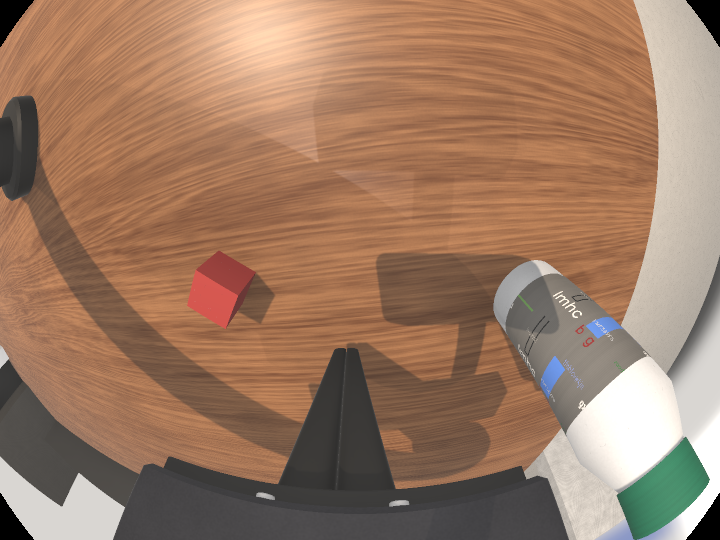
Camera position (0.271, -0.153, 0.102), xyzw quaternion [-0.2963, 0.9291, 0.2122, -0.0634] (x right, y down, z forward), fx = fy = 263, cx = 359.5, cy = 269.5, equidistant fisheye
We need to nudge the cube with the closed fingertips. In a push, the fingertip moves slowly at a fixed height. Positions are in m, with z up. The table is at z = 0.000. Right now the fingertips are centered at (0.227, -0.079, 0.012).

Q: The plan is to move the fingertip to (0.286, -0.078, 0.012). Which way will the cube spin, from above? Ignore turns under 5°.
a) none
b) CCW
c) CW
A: b

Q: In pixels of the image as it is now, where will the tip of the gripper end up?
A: (232, 289)

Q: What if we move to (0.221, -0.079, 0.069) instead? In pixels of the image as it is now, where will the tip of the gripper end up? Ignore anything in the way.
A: (355, 471)

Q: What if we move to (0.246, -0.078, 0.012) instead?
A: (310, 334)

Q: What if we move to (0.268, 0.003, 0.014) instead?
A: (220, 393)
